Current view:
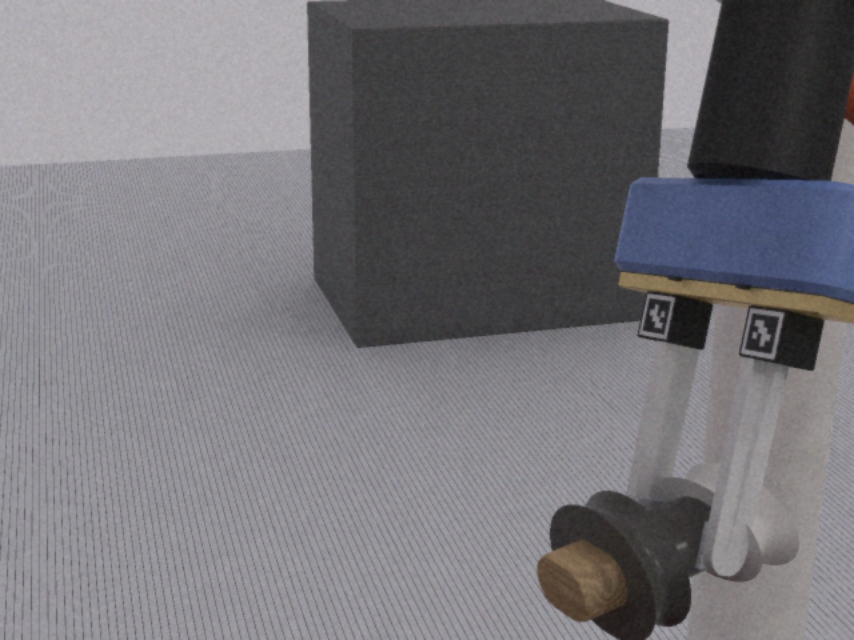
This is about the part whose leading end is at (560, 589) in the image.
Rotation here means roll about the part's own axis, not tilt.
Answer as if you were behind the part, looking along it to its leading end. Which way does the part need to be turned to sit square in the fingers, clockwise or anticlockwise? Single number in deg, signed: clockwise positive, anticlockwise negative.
6
